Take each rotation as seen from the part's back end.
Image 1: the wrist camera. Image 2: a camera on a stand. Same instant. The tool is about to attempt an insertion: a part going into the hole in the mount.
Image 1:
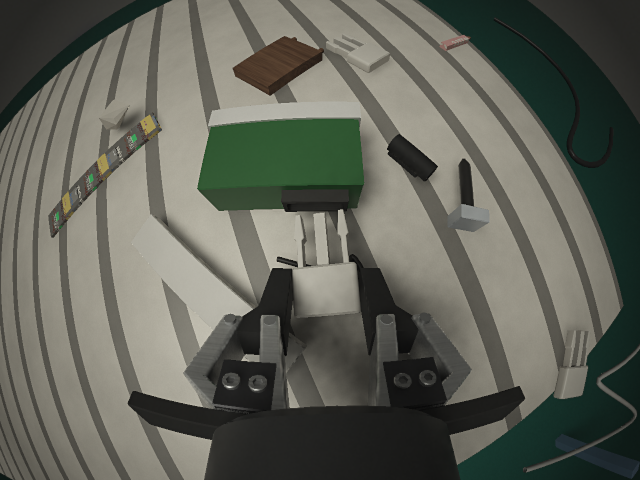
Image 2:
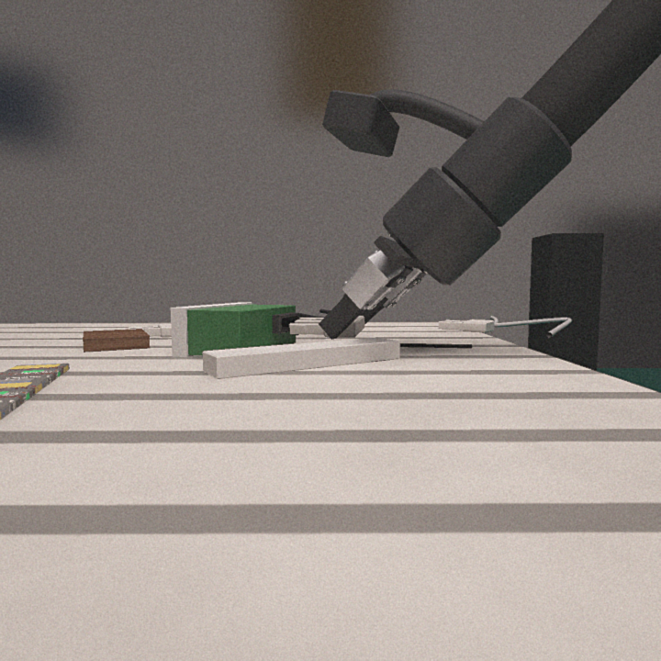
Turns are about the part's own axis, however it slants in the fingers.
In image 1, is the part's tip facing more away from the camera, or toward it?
away

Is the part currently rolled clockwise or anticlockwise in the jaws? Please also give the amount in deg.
9 degrees anticlockwise

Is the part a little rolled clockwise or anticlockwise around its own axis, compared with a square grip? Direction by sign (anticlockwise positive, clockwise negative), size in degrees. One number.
9
